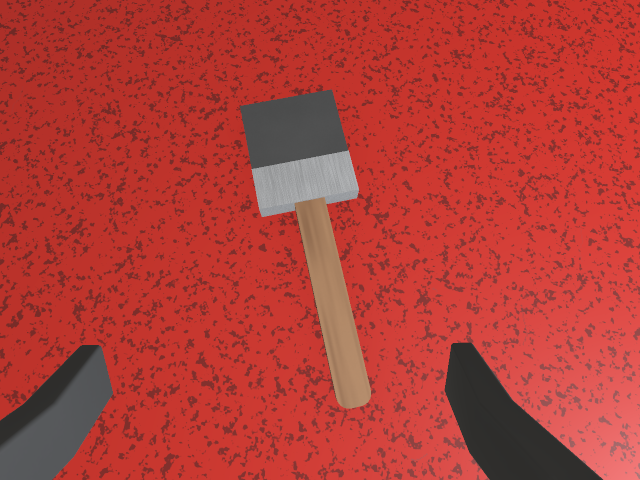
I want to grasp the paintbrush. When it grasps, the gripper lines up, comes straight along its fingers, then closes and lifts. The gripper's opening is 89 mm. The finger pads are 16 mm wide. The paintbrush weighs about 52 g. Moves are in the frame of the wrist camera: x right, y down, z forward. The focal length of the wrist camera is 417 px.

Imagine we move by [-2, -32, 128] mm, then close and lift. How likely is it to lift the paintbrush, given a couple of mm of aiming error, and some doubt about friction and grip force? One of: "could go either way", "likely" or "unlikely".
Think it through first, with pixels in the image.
Open fingertips: [218, 242] and [375, 242]
Their height above the table: 10 mm
Way in: clear.
The fingers overlap it by 10 mm from their tips.
Width at the pads: 18 mm
Once gripped, the pads press on it head-on.
Weight: about 52 g
Center of mass: [309, 200]
The pads can hold that.
Answer: likely

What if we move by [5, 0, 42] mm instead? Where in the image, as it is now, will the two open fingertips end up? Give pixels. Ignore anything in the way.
[179, 334] and [425, 333]

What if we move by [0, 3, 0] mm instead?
[107, 383] and [447, 381]

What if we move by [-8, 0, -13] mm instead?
[41, 388] and [428, 385]

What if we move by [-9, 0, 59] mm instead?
[159, 324] and [380, 323]

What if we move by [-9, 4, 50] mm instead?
[151, 340] and [384, 339]

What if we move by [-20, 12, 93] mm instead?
[163, 334] and [347, 333]

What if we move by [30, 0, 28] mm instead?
[241, 343] and [511, 342]

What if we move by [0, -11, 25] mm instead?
[147, 310] and [423, 309]
